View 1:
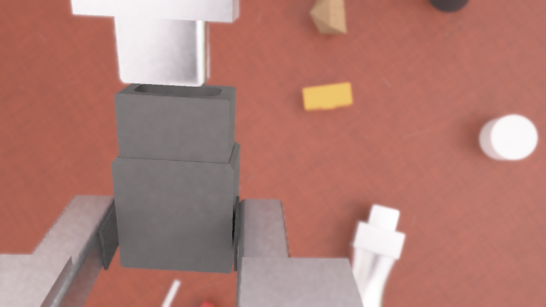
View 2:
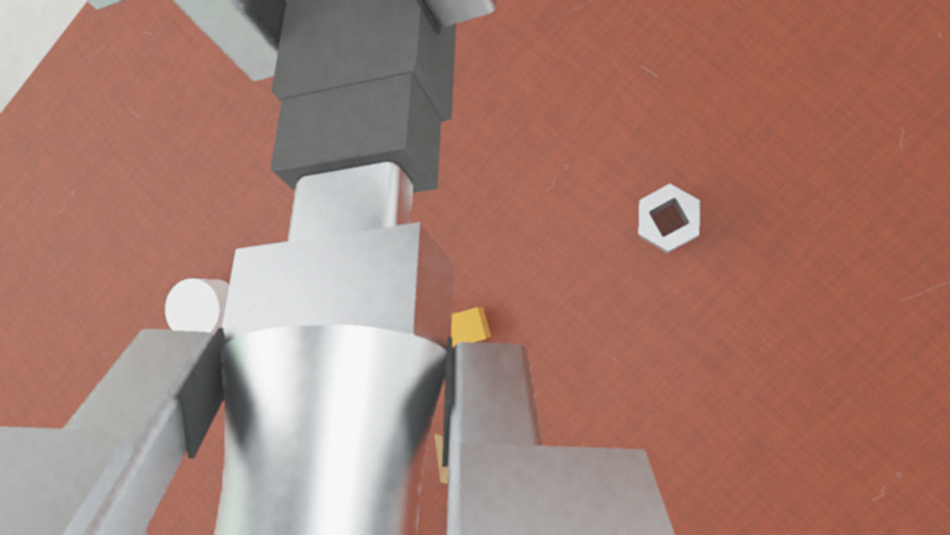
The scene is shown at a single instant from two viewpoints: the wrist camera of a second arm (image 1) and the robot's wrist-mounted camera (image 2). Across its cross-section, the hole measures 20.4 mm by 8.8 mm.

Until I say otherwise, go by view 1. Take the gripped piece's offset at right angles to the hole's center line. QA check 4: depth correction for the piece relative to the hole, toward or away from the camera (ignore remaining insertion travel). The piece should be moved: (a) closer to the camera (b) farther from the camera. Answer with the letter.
b
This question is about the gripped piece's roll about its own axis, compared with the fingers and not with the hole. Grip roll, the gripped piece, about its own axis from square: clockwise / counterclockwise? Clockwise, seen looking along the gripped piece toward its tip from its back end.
Counterclockwise
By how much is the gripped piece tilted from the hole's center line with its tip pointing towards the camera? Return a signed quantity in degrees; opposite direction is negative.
0
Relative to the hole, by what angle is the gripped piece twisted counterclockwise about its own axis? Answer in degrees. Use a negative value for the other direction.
0
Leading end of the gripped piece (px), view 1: (165, 80)
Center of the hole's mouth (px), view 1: (178, 89)
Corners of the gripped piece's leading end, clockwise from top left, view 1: (118, 82), (130, 75), (208, 79), (203, 86)
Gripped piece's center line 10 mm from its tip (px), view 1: (163, 36)
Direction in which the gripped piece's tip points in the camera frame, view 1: [-0.05, 0.93, 0.38]
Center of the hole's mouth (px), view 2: (355, 180)
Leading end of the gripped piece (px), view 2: (354, 181)
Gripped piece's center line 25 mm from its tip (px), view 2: (340, 317)
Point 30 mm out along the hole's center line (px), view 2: (337, 339)
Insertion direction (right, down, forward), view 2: [0.03, -0.91, 0.42]
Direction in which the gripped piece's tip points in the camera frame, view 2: [0.02, -0.90, 0.43]
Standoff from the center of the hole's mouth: 2.9 mm
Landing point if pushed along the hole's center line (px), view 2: (356, 167)
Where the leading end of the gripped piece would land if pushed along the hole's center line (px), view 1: (165, 92)
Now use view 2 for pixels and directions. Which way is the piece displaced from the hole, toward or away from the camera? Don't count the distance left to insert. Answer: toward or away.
toward
